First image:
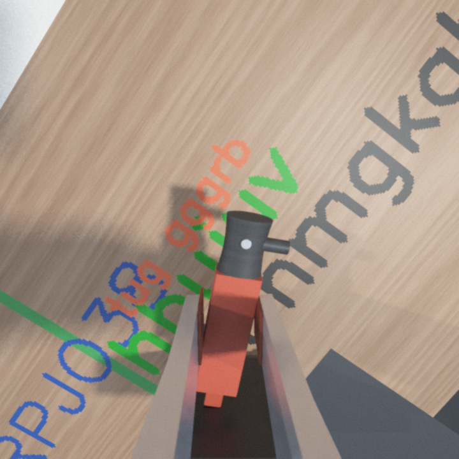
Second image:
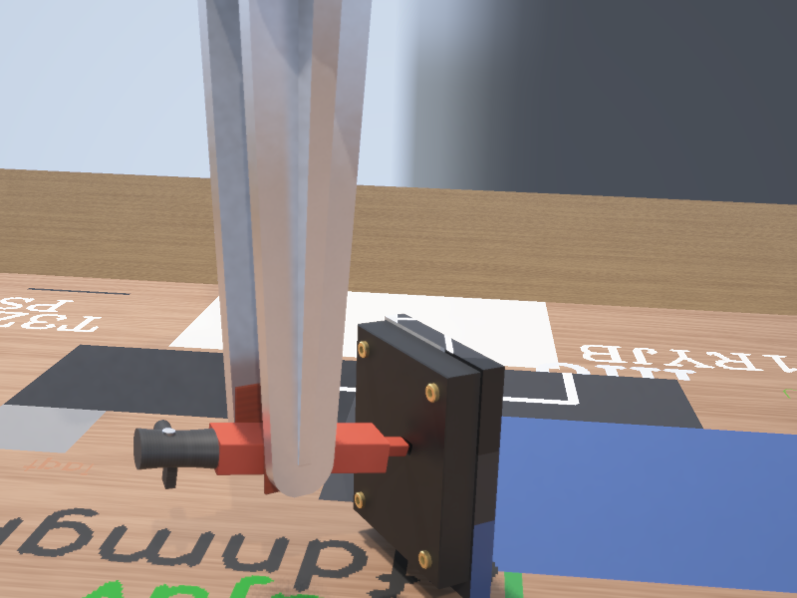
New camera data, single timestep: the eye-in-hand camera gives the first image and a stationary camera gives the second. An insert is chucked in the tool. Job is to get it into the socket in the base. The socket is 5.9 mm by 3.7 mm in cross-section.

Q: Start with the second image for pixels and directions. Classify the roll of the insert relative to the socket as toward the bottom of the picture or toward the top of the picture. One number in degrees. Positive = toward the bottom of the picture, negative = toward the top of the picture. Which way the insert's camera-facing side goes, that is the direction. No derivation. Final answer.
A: 0.8
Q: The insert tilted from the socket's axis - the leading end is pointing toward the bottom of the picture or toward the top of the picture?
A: down
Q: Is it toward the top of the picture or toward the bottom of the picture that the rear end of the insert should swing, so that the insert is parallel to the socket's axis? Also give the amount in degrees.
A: 10.0° down
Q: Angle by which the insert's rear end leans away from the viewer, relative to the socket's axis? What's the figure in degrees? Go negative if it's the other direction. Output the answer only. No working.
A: 3.9
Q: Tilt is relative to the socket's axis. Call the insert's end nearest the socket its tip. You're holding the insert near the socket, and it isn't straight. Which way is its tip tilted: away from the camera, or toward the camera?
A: toward
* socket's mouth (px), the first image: (212, 404)
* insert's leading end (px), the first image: (212, 402)
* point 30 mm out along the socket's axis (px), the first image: (214, 319)
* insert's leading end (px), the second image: (404, 447)
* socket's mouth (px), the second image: (406, 446)
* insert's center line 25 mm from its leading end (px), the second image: (308, 447)
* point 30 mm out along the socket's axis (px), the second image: (295, 469)
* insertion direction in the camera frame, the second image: [0.87, -0.10, 0.48]
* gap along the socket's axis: 0.7 mm
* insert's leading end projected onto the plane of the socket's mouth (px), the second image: (406, 446)
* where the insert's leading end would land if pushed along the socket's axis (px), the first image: (212, 404)
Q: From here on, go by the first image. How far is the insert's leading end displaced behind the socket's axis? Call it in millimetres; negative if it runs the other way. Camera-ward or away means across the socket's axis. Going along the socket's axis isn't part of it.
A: 0.0
